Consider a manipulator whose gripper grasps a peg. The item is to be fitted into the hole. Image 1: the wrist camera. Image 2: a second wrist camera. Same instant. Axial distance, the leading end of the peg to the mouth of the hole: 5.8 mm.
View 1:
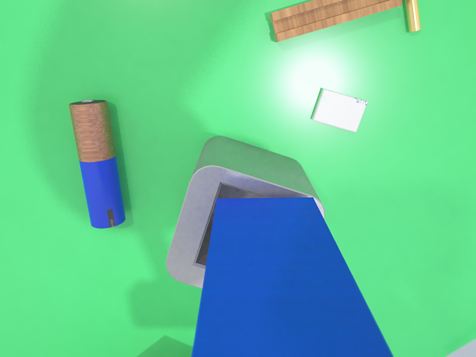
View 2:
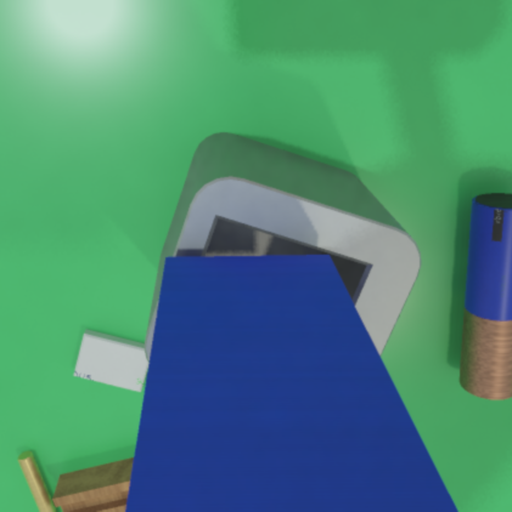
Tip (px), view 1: (264, 241)
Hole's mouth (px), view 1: (251, 238)
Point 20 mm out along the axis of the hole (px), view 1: (252, 263)
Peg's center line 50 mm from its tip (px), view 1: (275, 323)
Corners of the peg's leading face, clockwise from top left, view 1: (216, 198), (313, 197), (309, 281), (219, 282)
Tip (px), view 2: (246, 329)
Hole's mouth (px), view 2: (266, 312)
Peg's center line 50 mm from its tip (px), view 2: (265, 469)
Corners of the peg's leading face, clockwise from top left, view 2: (165, 256), (329, 254), (322, 397), (170, 398)
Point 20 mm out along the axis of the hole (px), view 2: (274, 352)
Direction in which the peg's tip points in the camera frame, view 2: [0.00, -0.30, 0.95]
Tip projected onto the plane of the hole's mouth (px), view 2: (245, 318)
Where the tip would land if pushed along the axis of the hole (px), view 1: (263, 234)
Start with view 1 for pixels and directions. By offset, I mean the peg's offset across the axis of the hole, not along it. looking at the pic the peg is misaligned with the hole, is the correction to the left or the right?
to the left
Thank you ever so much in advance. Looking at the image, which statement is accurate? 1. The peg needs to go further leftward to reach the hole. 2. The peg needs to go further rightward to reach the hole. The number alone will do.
1
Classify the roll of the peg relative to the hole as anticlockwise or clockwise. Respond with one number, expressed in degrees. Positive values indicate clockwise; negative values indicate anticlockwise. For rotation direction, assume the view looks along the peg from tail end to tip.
-19.1
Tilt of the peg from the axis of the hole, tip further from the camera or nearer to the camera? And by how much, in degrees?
0.0°
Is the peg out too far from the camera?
No
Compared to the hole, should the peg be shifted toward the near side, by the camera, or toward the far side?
Toward the far side, 1.2 mm.
